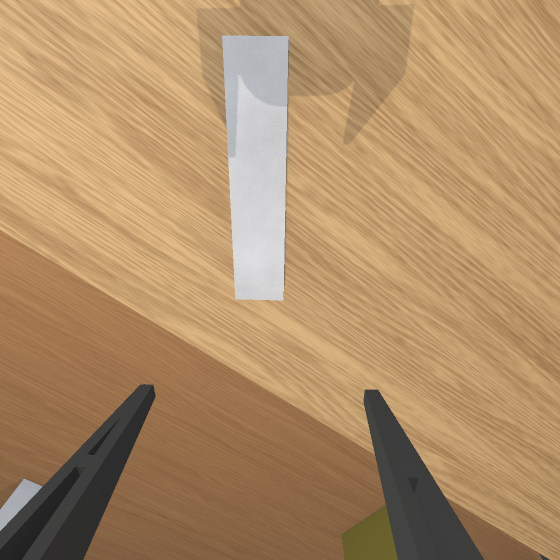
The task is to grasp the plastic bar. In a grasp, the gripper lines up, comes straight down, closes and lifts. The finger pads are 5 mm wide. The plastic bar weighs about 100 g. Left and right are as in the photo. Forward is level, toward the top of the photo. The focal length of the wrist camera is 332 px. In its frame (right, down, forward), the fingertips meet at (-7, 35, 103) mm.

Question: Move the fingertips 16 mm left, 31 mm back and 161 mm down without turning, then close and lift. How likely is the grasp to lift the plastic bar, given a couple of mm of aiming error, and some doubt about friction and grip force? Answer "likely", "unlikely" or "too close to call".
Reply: likely
